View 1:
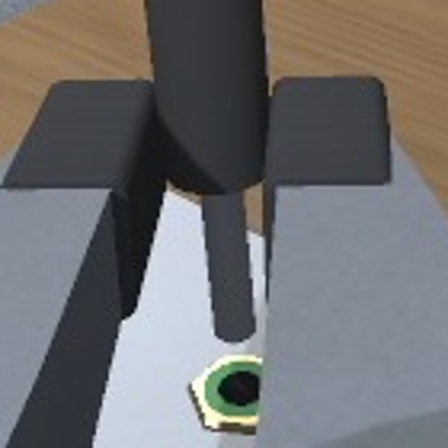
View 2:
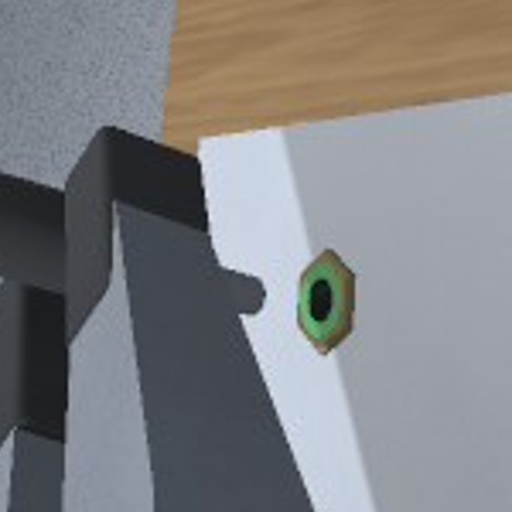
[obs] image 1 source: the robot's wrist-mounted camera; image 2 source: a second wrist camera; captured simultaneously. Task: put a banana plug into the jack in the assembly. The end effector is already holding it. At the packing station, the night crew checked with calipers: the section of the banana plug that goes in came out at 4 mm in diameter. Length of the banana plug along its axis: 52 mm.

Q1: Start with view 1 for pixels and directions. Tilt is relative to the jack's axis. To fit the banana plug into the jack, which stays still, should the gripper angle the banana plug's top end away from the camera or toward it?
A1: Angle the top end 6.7 degrees toward the camera.
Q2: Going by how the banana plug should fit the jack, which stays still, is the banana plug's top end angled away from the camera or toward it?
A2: The top end is angled 6.7 degrees away from the camera.
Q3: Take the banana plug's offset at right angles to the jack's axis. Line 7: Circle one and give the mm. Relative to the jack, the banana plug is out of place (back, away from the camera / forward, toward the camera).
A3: Forward, toward the camera, 1 mm
